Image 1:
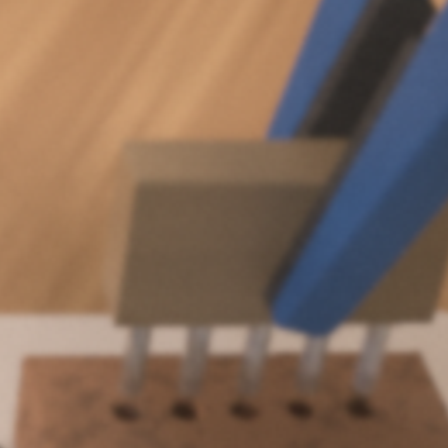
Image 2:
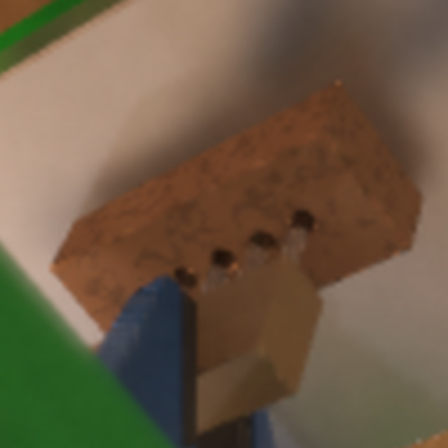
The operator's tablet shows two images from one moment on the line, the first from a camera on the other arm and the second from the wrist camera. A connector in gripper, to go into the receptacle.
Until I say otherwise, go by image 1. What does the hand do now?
It's lined up and straight, so guide it straight in.
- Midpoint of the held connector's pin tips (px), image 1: [247, 388]
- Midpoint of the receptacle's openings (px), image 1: [244, 408]
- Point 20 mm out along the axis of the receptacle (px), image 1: [284, 217]
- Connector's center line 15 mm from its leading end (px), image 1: [277, 245]
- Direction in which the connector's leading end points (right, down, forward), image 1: [-0.05, 0.81, 0.58]
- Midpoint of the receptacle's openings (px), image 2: [222, 261]
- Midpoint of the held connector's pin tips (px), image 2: [217, 273]
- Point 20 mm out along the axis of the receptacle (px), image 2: [175, 382]
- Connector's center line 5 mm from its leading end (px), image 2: [206, 302]
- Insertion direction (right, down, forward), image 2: [0.23, -0.56, 0.79]
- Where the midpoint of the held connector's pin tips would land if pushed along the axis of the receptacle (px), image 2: [222, 261]
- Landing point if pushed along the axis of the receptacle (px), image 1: [243, 408]
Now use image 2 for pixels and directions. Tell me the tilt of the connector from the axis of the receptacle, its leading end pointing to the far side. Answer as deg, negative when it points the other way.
0
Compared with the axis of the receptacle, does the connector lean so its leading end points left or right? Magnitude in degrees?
0 degrees
